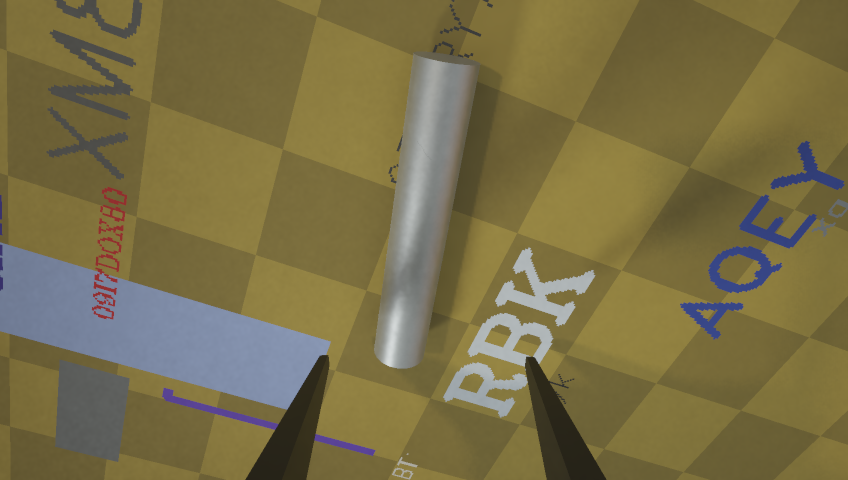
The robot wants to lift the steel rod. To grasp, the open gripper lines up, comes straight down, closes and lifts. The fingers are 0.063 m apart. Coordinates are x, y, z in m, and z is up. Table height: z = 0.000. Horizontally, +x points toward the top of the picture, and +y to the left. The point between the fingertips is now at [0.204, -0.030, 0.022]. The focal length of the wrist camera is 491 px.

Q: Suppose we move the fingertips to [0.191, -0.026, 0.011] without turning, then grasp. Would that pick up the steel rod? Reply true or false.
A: false

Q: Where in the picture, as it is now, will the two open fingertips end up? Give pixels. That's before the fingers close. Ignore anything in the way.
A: [325, 368] and [504, 370]

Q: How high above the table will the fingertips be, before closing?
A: 0.011 m
